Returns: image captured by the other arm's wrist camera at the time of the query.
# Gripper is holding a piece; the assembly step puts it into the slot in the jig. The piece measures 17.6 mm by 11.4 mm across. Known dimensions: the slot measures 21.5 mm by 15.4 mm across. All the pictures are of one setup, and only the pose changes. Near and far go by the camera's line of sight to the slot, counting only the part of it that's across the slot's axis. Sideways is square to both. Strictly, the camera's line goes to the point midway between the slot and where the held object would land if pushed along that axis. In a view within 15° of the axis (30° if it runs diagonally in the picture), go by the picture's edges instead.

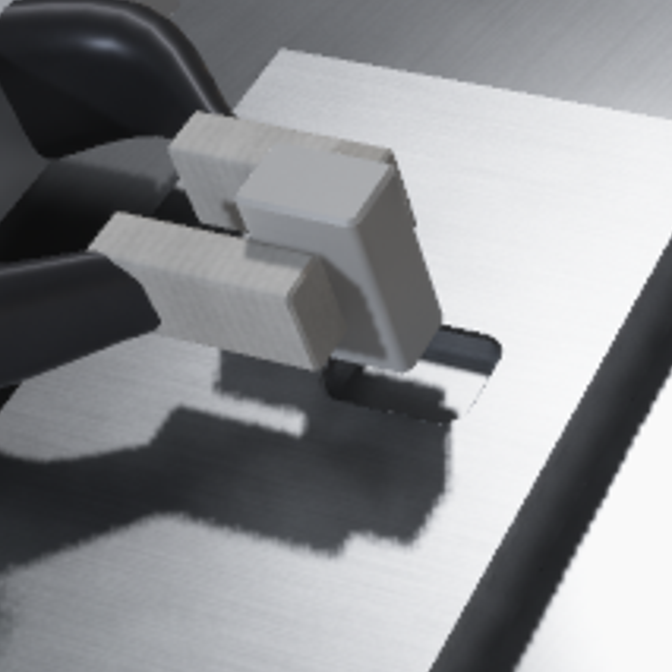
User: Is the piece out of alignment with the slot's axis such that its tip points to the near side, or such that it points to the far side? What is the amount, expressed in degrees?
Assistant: 0°

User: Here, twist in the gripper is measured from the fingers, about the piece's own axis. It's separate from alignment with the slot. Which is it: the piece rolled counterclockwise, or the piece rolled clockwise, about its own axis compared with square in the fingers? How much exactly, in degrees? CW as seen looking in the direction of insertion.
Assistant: 0°

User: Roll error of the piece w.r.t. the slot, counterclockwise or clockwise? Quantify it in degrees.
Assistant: 0°

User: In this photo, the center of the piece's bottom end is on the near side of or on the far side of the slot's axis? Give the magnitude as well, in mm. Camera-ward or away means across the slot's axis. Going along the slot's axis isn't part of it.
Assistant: far side, 3 mm

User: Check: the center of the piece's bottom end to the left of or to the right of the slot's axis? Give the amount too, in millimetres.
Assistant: left, 3 mm

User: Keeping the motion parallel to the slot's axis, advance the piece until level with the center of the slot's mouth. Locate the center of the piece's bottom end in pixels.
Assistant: x=381, y=359

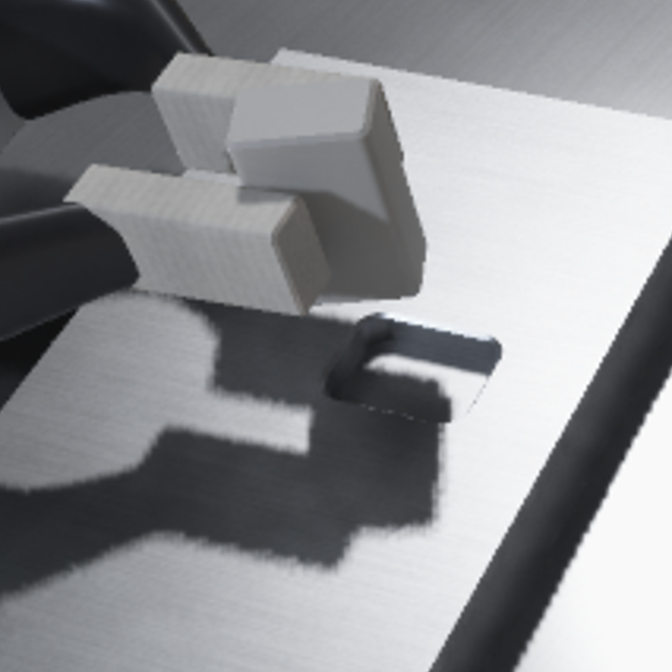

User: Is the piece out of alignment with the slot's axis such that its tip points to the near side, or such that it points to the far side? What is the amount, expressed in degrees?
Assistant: near side, 2°

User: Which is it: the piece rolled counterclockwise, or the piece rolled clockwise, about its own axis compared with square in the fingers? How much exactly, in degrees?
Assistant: counterclockwise, 19°

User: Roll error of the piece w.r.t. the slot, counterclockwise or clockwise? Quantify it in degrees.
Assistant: counterclockwise, 22°

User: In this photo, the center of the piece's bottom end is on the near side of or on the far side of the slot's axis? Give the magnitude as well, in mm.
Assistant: far side, 7 mm

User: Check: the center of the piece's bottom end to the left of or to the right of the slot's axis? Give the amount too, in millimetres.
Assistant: left, 2 mm

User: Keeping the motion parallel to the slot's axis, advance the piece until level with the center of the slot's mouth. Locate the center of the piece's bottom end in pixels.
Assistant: x=382, y=335

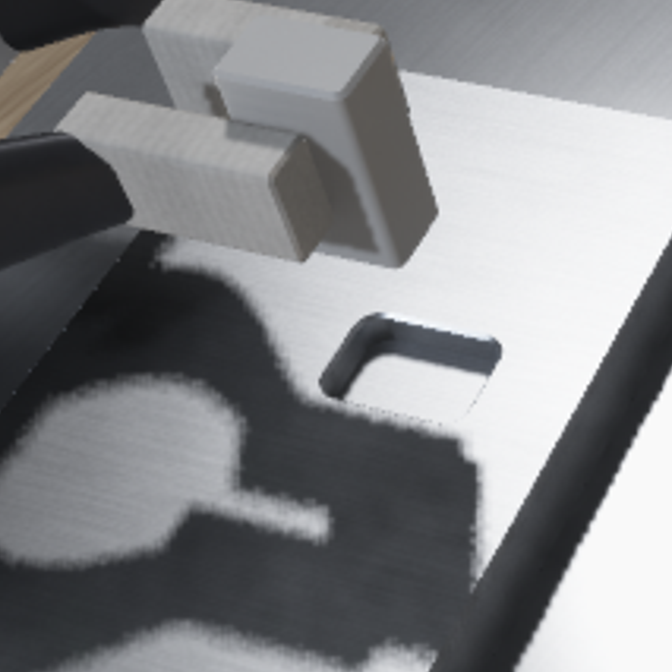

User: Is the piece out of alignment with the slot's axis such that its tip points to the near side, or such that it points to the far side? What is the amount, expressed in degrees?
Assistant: 0°

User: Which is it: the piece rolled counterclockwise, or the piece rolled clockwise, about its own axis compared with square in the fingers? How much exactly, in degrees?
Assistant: 0°

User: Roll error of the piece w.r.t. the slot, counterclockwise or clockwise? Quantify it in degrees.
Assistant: 0°

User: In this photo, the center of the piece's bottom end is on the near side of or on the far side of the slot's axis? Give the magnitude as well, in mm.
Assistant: 0 mm

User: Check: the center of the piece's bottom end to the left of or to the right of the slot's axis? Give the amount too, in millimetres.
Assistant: 0 mm

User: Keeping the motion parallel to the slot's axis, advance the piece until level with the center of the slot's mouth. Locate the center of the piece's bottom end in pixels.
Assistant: x=411, y=366

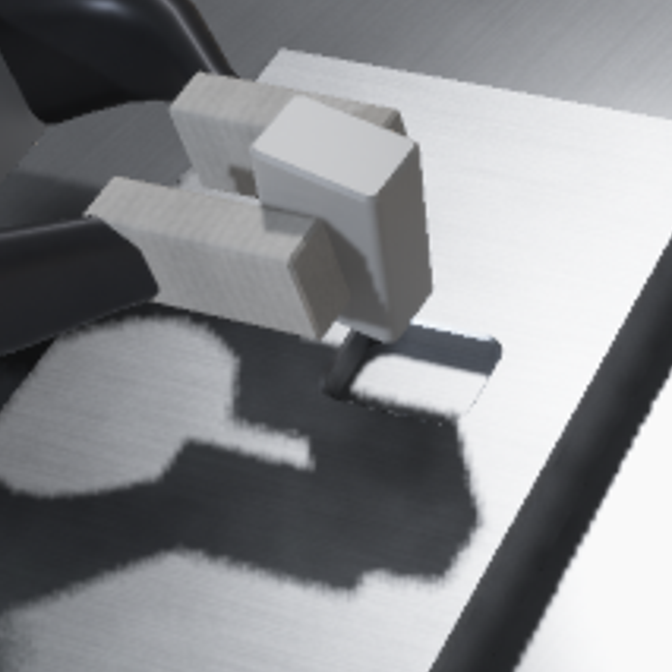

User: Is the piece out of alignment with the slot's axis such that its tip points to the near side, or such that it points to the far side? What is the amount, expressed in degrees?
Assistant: far side, 8°

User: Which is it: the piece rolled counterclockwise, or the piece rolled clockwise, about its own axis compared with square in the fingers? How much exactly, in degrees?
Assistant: clockwise, 3°

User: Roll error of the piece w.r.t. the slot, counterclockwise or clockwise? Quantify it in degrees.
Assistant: clockwise, 4°

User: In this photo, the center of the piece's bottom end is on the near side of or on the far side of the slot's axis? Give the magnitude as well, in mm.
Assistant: far side, 3 mm

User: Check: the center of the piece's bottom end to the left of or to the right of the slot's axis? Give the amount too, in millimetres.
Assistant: left, 3 mm

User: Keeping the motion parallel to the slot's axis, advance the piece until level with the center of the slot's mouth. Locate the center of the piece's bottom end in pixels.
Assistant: x=380, y=357

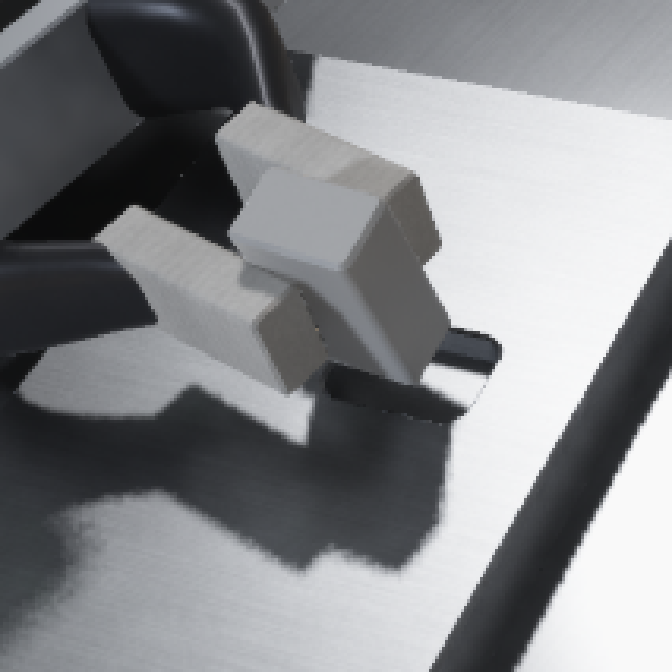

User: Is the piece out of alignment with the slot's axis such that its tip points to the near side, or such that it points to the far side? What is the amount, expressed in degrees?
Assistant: far side, 8°

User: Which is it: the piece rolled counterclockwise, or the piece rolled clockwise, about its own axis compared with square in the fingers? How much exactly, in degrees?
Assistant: counterclockwise, 11°

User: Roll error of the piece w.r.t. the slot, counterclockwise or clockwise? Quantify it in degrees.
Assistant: clockwise, 4°

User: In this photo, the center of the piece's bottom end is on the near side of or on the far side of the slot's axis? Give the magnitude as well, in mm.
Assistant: far side, 2 mm

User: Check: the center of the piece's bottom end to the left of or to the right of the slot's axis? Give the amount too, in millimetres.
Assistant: left, 2 mm

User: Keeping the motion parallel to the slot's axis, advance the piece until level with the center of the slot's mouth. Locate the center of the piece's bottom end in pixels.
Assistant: x=389, y=361

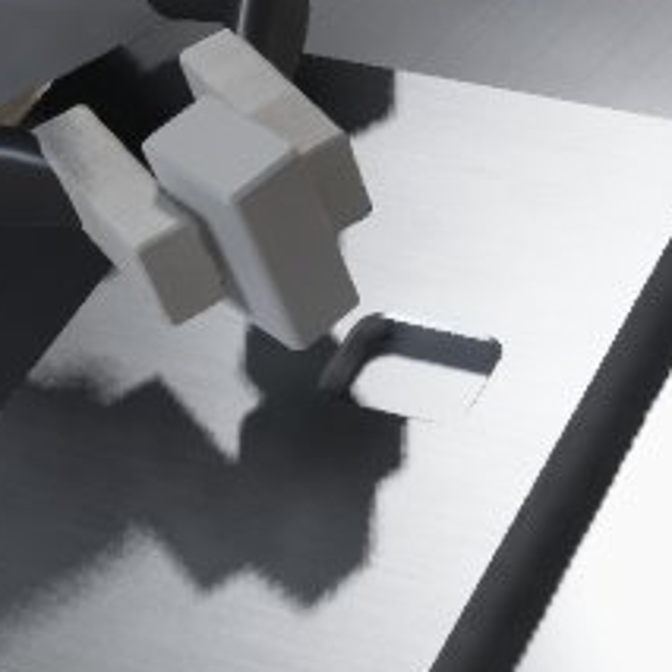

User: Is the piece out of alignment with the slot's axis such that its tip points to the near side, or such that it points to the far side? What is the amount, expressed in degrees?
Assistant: far side, 1°

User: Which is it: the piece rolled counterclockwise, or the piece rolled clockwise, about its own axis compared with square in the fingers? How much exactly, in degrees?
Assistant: counterclockwise, 10°

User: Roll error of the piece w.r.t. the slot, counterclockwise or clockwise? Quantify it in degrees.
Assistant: clockwise, 20°

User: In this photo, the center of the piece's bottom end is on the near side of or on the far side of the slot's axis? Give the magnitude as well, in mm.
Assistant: far side, 6 mm

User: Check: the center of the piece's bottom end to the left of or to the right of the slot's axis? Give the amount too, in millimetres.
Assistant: left, 12 mm

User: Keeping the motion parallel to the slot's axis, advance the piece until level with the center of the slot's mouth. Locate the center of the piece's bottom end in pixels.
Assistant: x=317, y=367

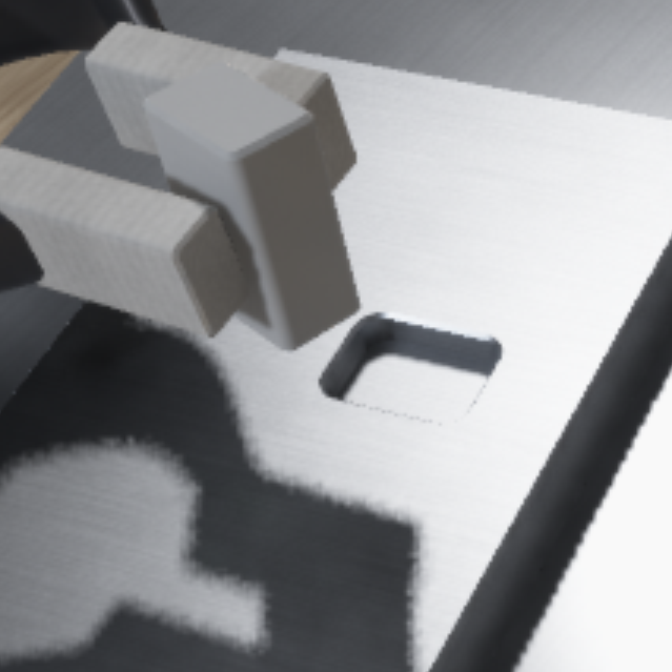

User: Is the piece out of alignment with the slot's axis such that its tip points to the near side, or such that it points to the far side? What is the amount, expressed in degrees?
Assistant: near side, 6°

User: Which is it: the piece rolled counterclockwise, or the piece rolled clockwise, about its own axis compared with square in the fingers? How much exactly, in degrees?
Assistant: clockwise, 19°

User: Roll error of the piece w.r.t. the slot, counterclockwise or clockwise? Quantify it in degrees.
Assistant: clockwise, 23°

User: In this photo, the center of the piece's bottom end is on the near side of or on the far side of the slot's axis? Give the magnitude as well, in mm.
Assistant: near side, 11 mm

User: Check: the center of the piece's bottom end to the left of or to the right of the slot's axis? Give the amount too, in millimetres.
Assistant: left, 12 mm

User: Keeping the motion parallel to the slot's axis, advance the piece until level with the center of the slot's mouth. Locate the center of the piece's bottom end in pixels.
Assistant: x=347, y=453

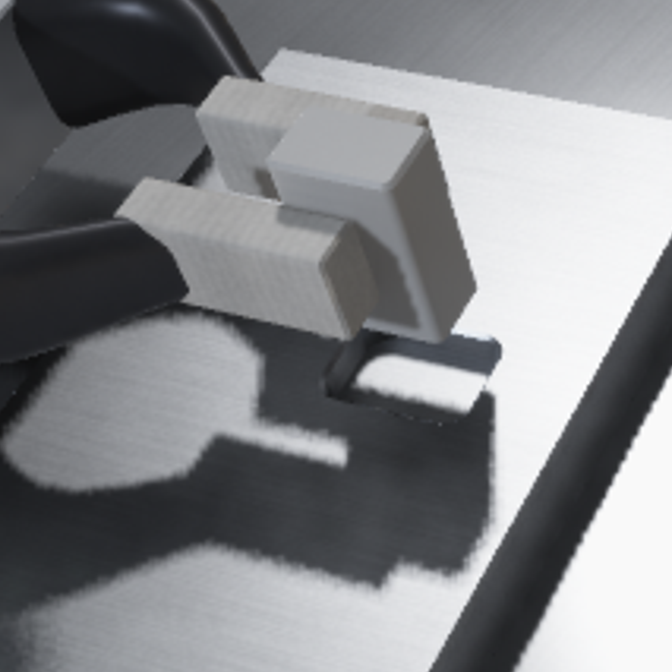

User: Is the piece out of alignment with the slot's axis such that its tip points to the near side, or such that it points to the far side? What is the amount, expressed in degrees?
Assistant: 0°

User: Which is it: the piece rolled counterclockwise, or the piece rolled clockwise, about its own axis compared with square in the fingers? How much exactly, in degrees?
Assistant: 0°

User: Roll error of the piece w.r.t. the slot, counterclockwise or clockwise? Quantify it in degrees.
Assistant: 0°

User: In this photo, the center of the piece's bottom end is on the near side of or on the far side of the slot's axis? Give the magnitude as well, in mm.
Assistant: 0 mm

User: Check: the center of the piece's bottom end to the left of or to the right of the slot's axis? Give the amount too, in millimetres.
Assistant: right, 2 mm

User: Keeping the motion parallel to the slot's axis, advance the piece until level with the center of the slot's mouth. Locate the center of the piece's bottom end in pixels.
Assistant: x=423, y=361
